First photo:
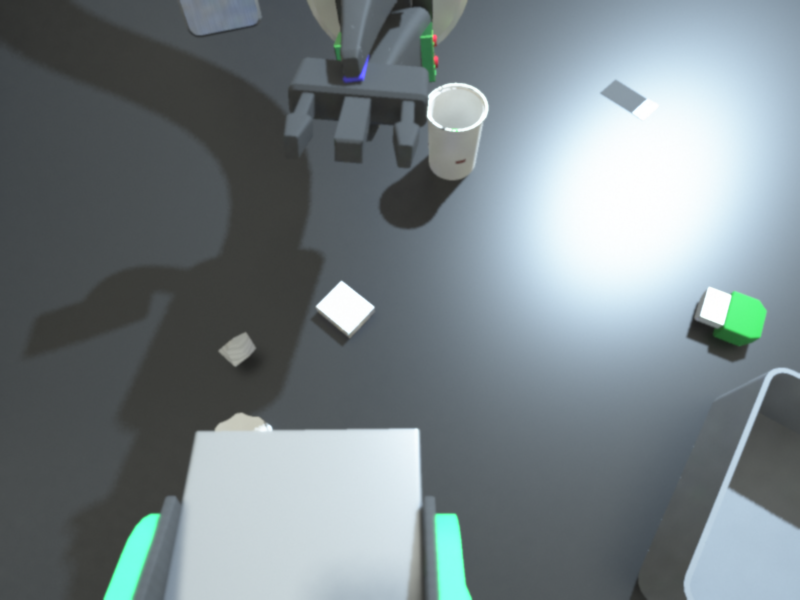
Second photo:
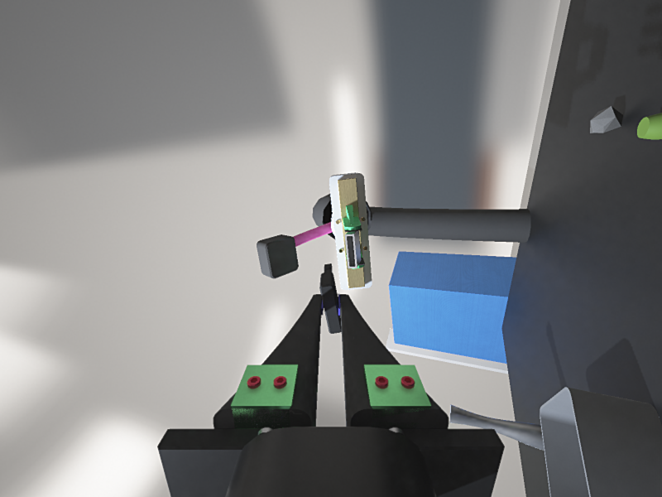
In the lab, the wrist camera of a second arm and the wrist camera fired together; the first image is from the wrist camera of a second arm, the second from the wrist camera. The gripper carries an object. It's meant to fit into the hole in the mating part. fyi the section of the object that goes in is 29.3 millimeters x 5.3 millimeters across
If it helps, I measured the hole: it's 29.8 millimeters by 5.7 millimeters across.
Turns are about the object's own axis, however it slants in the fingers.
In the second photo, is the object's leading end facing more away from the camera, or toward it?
away
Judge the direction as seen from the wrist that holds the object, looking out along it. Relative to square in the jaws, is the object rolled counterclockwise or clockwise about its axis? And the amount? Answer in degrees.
counterclockwise, 10 deg
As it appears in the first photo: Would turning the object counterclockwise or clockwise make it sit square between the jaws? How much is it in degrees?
counterclockwise, 10 deg
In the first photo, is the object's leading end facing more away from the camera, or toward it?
toward
